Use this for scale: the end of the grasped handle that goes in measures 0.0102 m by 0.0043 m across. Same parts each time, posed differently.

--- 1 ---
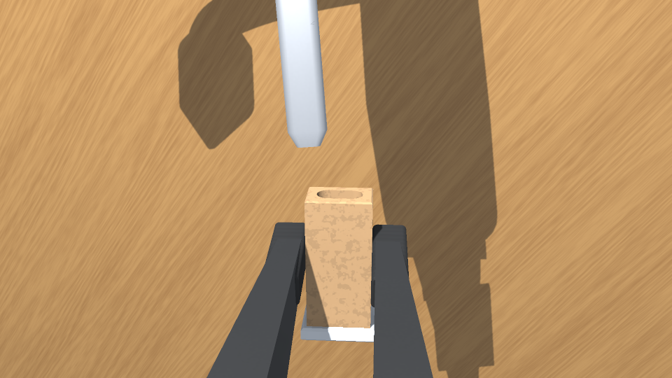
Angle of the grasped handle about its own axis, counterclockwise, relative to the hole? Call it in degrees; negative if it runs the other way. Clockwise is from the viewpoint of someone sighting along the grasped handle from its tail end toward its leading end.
-1
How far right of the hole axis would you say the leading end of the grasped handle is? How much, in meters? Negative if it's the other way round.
-0.008
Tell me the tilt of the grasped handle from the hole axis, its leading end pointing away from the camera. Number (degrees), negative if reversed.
-8

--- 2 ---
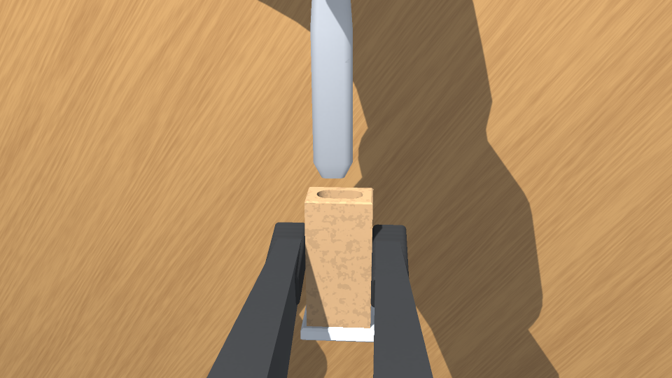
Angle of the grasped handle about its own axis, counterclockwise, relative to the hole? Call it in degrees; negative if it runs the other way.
1
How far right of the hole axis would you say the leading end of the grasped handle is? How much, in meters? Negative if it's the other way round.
-0.002
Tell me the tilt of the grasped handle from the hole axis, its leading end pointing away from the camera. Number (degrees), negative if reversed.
0

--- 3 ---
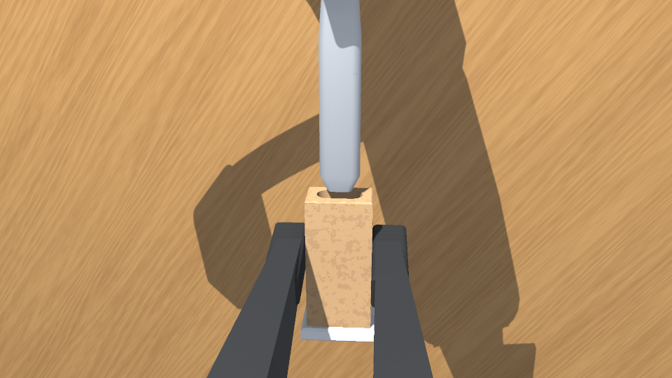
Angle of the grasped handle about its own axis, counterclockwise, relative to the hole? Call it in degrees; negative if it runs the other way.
0
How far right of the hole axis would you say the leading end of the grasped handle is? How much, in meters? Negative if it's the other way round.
0.000
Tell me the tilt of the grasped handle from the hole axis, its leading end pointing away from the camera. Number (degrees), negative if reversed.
0

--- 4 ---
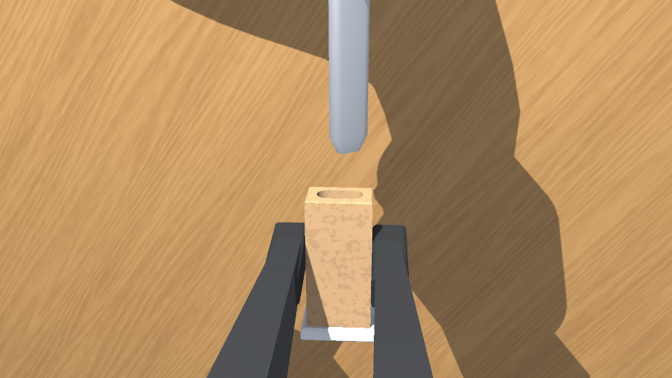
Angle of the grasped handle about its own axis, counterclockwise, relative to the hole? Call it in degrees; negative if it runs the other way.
32
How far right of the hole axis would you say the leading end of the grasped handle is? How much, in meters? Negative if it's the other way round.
0.002
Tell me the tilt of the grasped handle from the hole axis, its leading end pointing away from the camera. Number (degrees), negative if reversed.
4

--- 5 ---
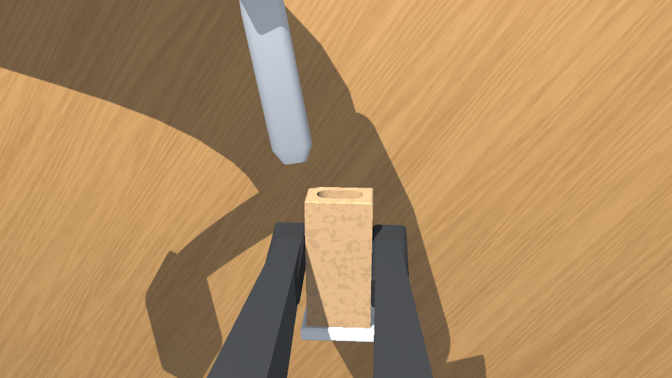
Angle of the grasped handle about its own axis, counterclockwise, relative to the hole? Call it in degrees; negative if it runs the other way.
2
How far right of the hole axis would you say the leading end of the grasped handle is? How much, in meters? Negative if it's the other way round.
-0.011
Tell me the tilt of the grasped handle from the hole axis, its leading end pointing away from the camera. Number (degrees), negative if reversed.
4

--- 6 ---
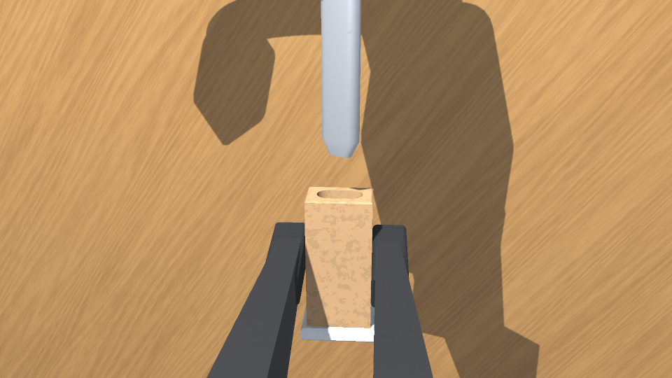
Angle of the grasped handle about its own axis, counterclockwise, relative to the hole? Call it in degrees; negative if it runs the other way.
-31
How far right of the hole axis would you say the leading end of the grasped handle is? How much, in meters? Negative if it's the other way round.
0.000
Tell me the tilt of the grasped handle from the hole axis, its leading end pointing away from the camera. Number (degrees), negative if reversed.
-1

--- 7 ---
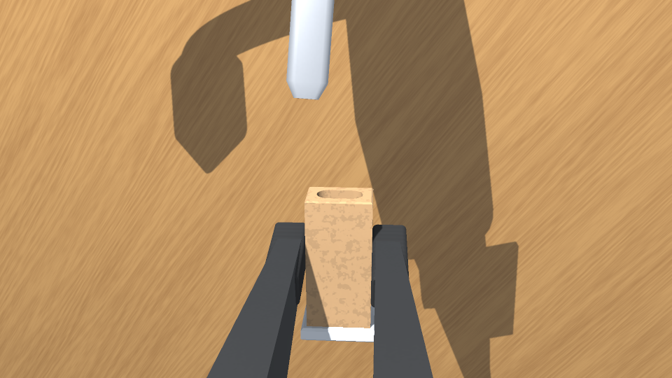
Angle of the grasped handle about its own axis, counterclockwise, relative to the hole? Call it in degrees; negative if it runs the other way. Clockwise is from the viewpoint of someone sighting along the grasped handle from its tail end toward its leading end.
11
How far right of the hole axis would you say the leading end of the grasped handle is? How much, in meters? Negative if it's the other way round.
-0.008
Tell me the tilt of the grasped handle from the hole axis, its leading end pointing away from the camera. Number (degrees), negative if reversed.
-13

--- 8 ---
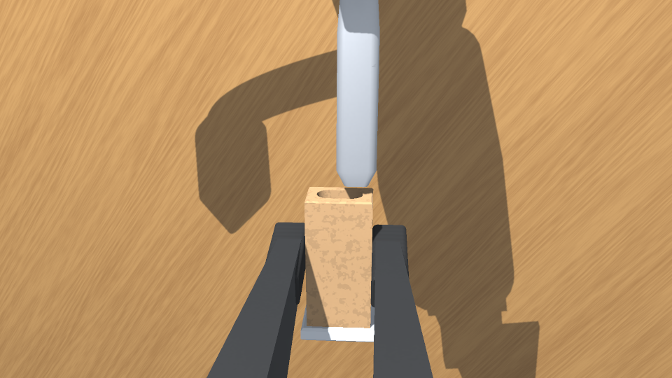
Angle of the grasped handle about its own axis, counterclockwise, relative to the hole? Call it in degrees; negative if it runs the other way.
1
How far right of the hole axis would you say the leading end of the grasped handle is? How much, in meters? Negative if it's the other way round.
0.004
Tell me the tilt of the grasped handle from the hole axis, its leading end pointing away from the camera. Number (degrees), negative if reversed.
-4
